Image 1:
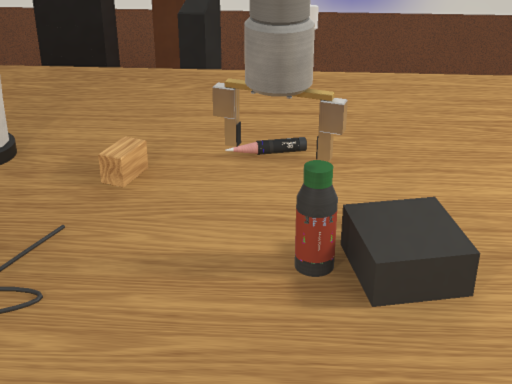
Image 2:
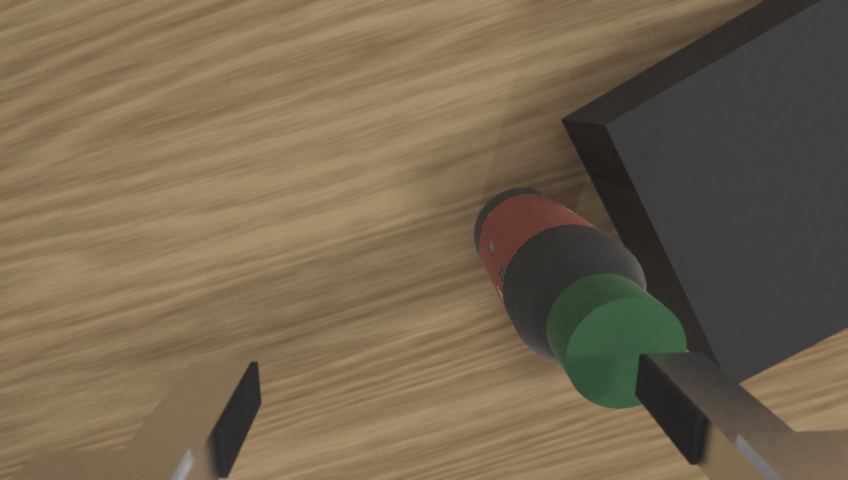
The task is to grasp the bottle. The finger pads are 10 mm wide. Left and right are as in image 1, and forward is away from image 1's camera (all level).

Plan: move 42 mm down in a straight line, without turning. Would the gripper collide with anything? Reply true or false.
true
